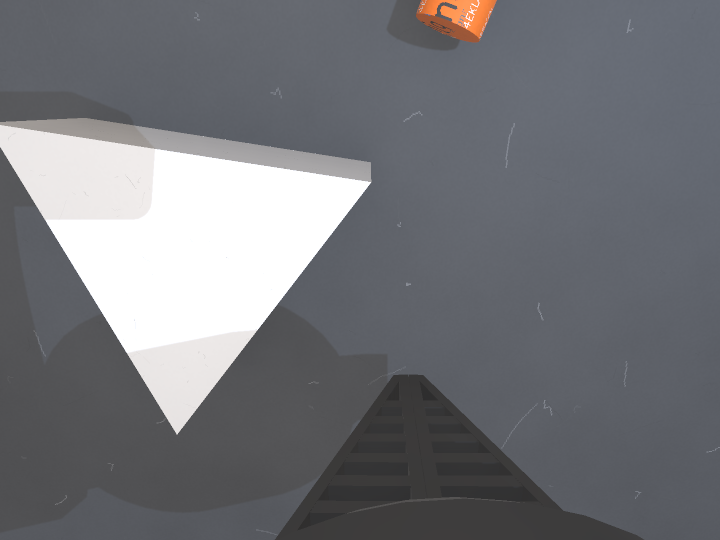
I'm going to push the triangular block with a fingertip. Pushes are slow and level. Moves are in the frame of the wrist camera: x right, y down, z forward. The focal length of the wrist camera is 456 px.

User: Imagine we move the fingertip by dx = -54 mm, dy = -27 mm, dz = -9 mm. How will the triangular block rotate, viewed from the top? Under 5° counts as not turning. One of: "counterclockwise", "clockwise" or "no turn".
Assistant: clockwise

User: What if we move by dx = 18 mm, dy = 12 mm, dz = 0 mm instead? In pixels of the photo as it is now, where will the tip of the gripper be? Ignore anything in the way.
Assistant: (471, 437)

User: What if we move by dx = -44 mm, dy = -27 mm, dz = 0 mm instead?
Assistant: (256, 302)
